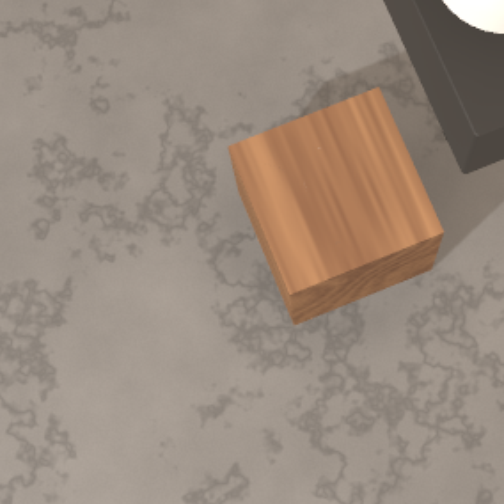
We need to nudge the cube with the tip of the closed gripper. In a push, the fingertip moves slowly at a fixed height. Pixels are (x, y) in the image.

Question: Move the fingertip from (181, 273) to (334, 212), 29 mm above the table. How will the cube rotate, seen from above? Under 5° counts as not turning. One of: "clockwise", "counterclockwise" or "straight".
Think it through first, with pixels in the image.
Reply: In the image, it goes mostly right.
The center of mass is at (334, 211).
The push's line passes through the center of mass.
Pushing right, through the center of mass, slides it with almost no turn.
Answer: straight
